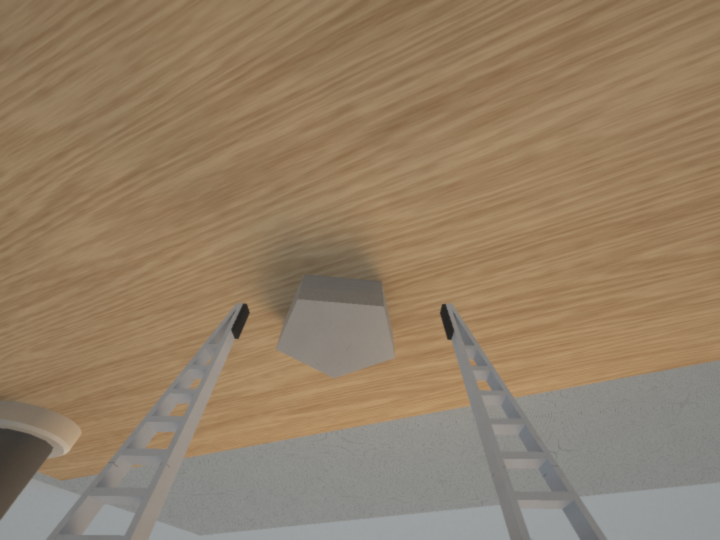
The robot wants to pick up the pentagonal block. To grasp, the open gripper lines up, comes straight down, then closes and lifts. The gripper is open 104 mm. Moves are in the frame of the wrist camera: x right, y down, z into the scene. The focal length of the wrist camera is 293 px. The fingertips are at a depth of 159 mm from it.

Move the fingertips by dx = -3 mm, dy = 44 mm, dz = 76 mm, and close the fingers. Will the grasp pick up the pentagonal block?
No

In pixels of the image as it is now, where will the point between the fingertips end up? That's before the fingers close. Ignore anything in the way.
[345, 351]

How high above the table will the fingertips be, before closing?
3 mm

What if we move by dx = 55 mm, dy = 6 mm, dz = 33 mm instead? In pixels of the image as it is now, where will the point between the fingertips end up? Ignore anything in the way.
[431, 310]

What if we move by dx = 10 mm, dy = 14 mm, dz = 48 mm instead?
[361, 319]
